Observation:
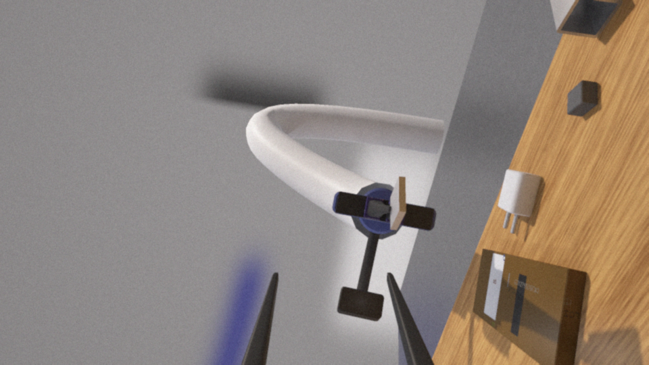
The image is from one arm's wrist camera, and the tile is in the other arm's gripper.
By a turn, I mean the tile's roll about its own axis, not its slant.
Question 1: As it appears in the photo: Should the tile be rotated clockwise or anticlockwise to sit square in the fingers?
Clockwise
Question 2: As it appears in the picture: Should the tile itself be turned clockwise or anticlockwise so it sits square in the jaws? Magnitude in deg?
Clockwise, 7°
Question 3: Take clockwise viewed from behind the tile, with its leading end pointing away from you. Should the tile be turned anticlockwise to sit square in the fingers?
Yes
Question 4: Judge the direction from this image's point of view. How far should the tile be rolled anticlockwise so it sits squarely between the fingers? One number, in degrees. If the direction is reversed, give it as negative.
-7
